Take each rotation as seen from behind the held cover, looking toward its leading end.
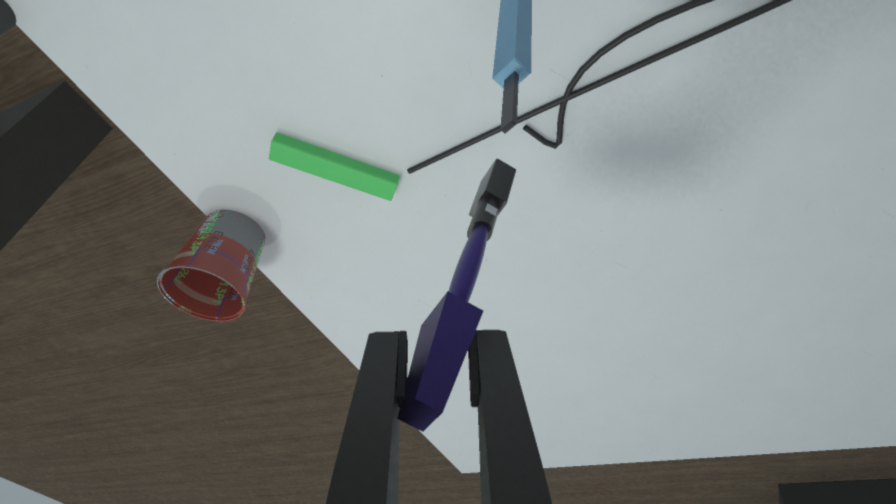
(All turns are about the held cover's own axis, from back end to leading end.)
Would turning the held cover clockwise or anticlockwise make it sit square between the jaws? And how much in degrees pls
Anticlockwise, 27°
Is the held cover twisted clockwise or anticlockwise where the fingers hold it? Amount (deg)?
Clockwise, 27°
